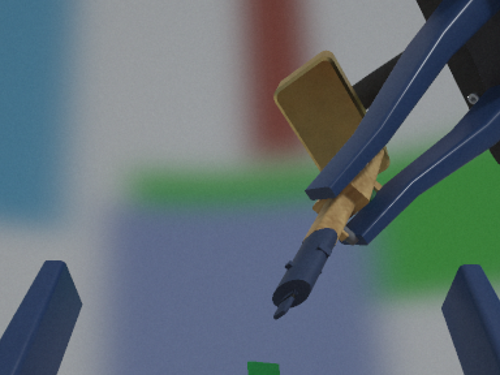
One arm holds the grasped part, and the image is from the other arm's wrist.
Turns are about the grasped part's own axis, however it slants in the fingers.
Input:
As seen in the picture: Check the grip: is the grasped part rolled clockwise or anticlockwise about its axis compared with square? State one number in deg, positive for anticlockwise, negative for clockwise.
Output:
+18

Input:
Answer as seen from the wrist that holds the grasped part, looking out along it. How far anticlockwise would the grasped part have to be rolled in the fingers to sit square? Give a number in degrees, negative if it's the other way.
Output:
+18
